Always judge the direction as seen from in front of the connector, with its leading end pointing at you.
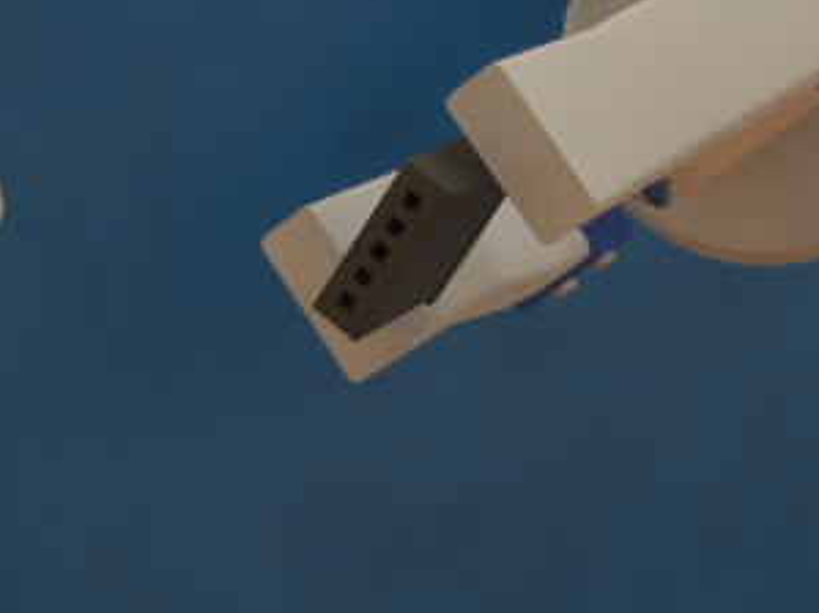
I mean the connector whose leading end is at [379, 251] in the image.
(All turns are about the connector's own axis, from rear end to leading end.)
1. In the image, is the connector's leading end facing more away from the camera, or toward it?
Toward
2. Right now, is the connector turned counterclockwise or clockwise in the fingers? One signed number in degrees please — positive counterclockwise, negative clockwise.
19
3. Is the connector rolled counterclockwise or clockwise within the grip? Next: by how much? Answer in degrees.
Counterclockwise, 19°
